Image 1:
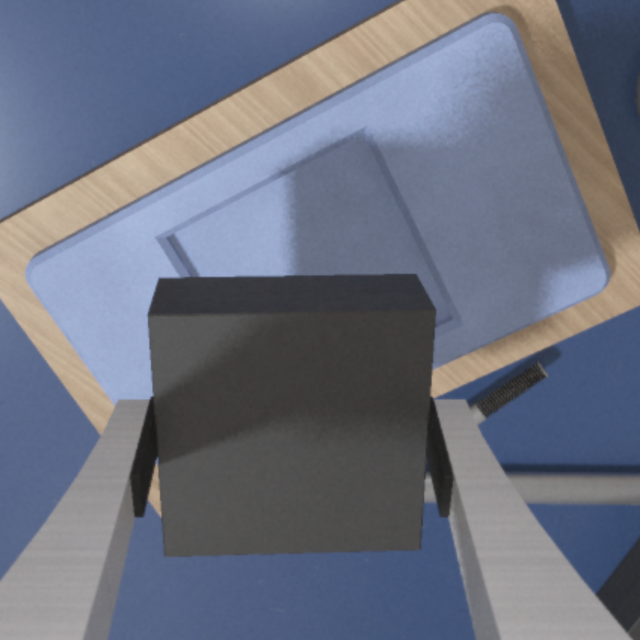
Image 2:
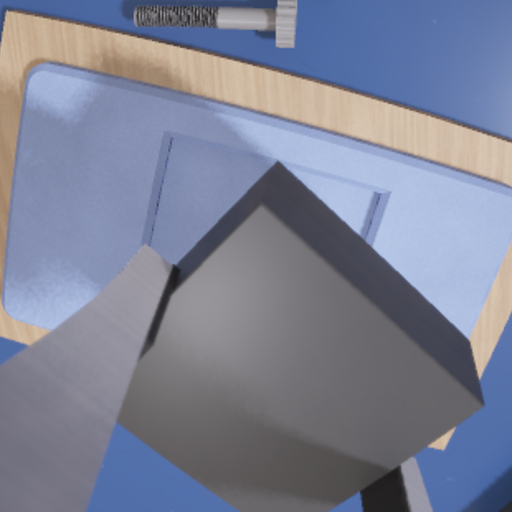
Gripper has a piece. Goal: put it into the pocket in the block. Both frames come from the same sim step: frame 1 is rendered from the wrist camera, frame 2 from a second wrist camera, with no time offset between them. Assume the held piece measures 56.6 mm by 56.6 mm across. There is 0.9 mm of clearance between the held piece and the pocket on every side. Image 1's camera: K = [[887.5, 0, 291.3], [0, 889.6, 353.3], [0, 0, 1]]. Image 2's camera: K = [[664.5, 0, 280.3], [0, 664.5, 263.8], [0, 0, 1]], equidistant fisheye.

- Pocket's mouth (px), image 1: [313, 282]
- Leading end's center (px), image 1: [288, 391]
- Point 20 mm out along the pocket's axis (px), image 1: [316, 312]
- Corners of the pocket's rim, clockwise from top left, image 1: [165, 239], [364, 135], [454, 322], [270, 408]
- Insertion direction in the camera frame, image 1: [-0.02, -0.45, 0.89]
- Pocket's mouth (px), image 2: [249, 263]
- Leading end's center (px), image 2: [286, 337]
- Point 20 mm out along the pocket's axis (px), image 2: [242, 296]
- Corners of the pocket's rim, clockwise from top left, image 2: [169, 138], [382, 195], [320, 373], [132, 324]
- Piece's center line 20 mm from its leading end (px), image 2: [275, 391]
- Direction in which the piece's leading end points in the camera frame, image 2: [0.11, -0.44, 0.89]
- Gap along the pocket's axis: 0.043 m
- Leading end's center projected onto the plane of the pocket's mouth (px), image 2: [293, 257]
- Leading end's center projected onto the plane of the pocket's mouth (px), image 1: [286, 315]
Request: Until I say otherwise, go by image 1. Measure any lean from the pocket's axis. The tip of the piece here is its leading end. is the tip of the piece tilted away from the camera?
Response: yes
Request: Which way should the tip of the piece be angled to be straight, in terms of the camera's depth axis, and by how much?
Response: Toward the camera, 4°
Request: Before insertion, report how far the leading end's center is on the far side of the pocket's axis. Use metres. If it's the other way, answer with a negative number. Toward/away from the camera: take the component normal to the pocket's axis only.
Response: 0.009
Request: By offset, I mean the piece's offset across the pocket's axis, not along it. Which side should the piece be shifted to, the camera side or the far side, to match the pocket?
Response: The camera side, 9 mm.
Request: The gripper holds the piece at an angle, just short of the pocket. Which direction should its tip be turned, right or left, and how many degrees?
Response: Right, 2 degrees
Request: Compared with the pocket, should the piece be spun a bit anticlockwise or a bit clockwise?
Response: anticlockwise
